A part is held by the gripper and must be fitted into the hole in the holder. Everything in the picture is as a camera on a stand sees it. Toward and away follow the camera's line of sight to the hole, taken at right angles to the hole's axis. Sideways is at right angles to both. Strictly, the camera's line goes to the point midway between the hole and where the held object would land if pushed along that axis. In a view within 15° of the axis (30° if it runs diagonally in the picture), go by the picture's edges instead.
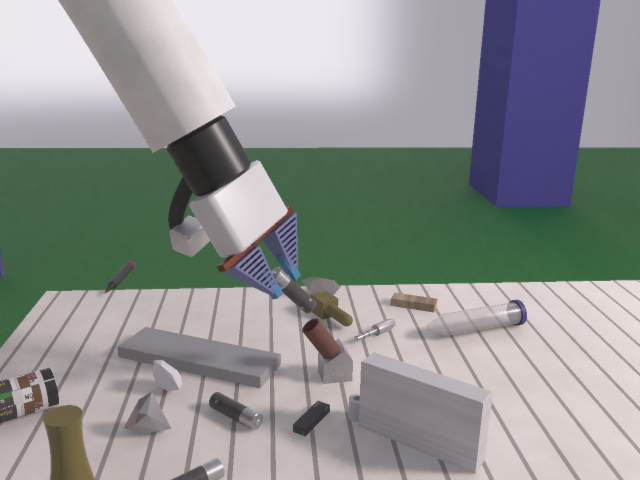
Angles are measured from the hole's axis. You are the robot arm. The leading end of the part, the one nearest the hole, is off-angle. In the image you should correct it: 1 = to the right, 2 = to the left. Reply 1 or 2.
2
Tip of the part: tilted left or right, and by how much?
Right by 7.9°
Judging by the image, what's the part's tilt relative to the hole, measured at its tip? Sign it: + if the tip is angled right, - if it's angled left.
7.9°
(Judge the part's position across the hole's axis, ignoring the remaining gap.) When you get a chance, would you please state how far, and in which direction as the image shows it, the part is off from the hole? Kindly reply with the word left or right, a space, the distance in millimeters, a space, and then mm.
right 10.0 mm
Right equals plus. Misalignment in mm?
10.0 mm
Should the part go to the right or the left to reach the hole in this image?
The left
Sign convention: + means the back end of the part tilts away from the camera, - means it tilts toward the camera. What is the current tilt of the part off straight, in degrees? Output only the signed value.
-6.3
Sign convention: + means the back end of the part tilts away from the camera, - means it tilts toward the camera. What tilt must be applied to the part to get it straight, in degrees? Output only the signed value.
+6.3
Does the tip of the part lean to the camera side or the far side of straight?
It leans to the far side, by 6.3°.
